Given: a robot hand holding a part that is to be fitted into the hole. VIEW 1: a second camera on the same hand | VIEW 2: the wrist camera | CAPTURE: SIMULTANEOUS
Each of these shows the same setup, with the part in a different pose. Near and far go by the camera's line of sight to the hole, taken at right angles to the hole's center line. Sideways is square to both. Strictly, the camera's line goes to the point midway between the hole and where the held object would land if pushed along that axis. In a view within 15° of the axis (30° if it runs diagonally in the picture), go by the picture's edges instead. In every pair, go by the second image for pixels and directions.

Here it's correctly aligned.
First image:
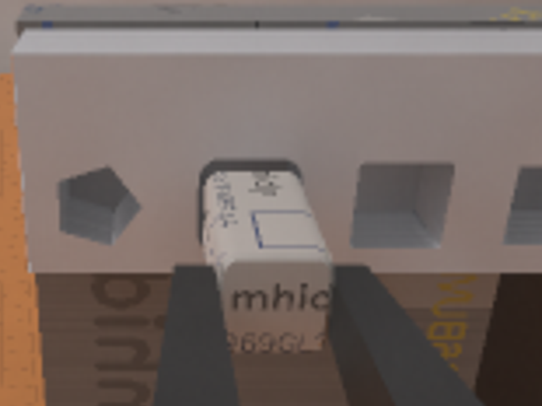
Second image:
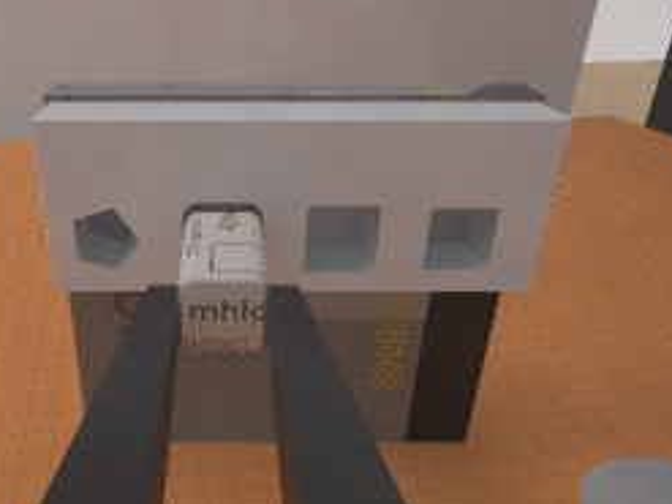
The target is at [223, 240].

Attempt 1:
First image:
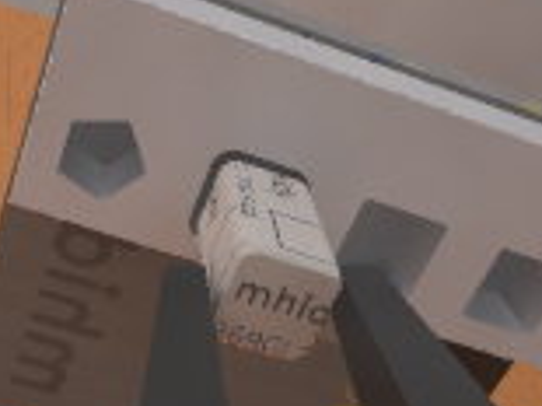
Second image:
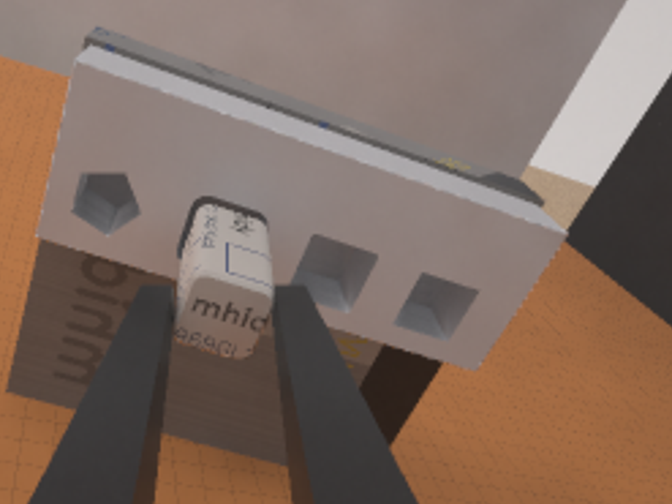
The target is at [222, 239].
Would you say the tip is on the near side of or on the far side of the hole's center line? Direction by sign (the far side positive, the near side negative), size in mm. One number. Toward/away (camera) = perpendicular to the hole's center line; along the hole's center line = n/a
0.1
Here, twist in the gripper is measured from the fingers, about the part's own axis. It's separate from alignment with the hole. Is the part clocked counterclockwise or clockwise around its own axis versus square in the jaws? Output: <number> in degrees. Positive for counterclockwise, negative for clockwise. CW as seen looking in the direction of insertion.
-19
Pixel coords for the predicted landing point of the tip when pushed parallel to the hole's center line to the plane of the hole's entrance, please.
[223, 240]

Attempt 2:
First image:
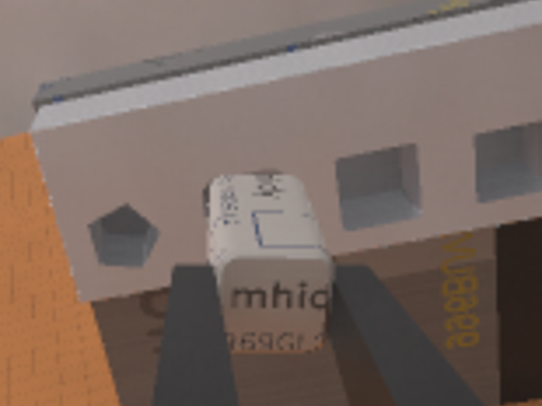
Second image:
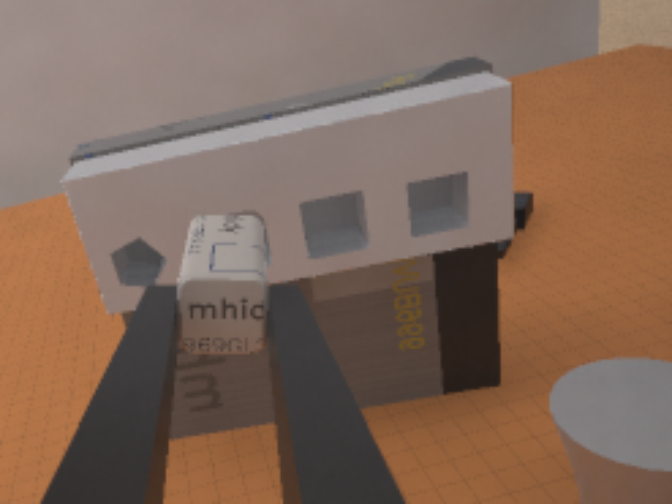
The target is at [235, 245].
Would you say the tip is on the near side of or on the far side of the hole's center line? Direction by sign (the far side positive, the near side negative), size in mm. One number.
-12.0
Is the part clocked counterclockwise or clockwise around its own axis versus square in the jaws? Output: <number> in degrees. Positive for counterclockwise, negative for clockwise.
0
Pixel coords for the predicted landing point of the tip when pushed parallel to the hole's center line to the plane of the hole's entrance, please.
[227, 207]

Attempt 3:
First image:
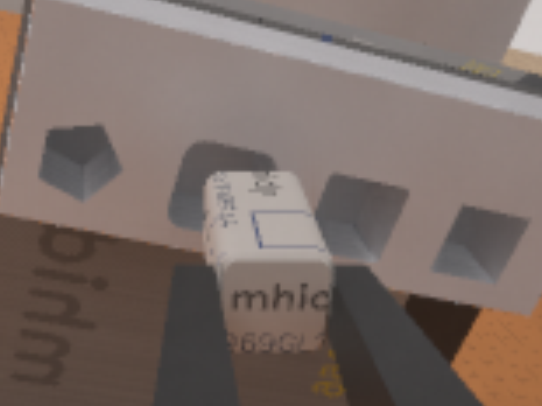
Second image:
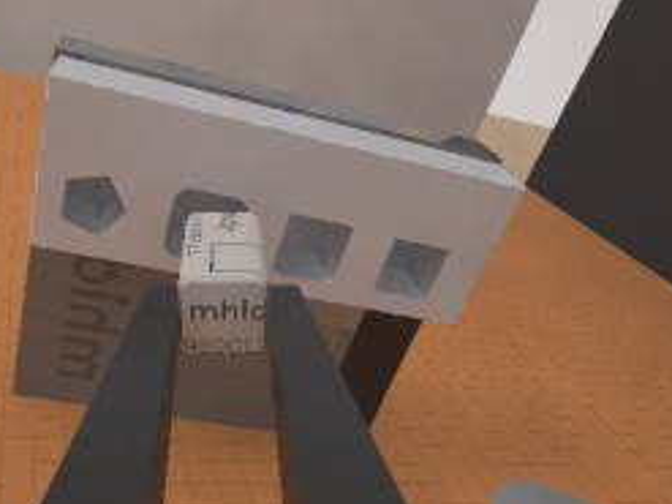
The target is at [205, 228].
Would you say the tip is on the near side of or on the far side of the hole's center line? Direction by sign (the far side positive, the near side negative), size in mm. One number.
-0.5
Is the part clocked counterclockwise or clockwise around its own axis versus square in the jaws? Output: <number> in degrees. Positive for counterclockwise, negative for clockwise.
0
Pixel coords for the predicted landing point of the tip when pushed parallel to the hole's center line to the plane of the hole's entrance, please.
[219, 224]

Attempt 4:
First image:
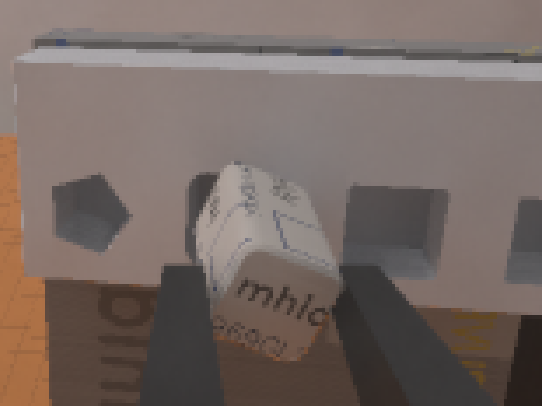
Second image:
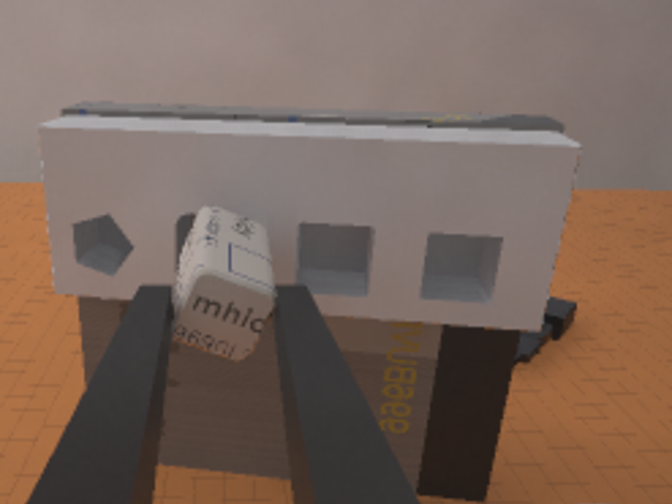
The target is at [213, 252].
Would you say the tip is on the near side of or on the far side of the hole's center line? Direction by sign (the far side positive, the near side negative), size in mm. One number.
-3.7
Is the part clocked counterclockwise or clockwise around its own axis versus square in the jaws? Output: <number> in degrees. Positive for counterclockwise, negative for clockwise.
-23
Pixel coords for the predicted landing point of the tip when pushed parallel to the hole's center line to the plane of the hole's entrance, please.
[224, 242]
